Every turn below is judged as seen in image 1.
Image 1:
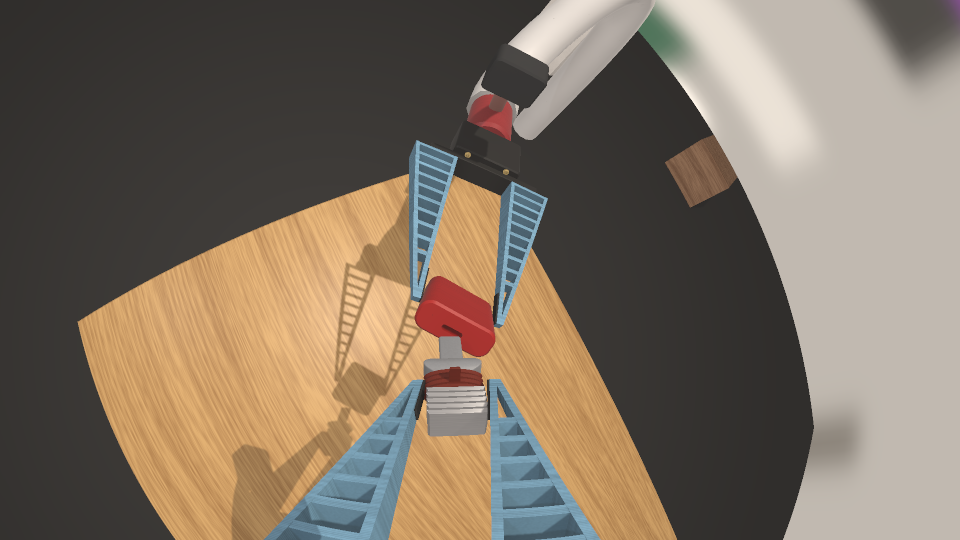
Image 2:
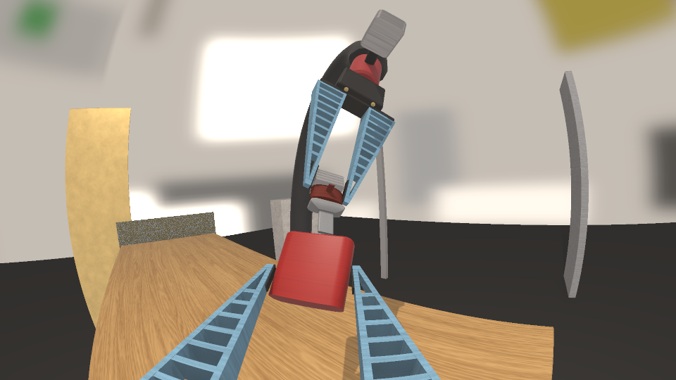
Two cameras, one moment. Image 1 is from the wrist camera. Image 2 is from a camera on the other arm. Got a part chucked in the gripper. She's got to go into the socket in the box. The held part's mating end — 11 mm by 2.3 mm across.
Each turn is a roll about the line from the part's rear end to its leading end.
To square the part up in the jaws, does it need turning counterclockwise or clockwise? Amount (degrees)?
7 deg counterclockwise
